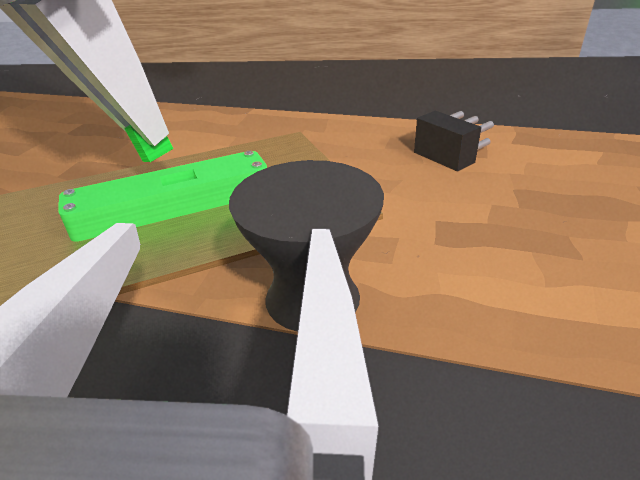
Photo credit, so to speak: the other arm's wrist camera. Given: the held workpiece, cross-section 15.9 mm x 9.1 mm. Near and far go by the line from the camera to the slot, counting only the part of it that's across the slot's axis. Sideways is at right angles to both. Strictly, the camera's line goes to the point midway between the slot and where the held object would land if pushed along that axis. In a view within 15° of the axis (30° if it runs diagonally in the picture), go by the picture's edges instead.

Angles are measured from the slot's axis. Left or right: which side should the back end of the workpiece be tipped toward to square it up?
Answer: Right
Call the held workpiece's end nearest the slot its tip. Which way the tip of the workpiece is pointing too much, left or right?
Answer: It points too much to the right.
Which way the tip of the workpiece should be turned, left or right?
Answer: It should be turned to the left.
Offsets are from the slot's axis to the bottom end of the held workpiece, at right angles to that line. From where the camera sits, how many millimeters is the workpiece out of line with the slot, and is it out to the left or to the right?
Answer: 8 mm, to the left
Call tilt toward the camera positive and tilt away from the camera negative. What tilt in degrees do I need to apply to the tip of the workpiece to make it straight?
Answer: -11°
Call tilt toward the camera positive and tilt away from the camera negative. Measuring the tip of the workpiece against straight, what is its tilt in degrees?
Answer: +11°
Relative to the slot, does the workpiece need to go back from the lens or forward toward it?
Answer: Forward toward the lens, 10 mm.
